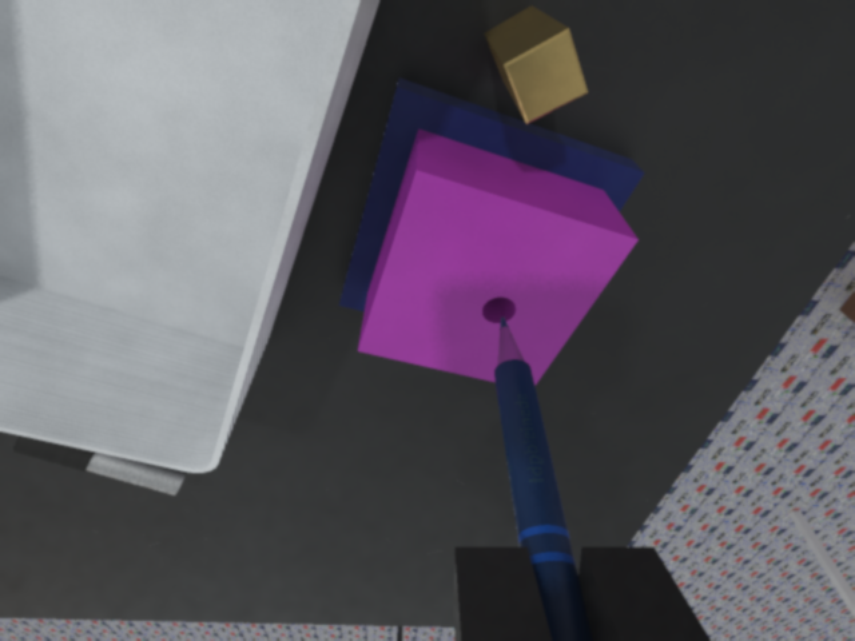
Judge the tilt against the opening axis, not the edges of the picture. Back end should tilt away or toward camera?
toward
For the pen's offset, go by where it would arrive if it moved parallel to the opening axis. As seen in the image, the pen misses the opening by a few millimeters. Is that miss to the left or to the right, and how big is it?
To the right, 1 mm
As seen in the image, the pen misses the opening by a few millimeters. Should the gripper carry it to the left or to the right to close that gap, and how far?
To the left, 1 mm
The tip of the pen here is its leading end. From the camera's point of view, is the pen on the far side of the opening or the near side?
The near side
